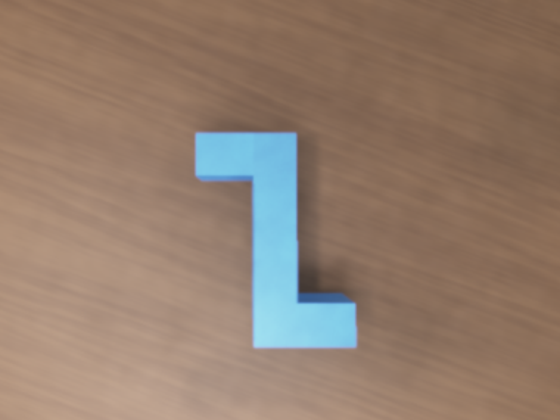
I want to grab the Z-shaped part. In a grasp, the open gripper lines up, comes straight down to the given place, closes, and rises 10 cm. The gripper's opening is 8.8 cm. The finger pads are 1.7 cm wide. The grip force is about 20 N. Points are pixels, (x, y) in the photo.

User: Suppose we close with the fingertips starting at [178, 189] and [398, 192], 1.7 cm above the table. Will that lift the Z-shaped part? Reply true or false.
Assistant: true
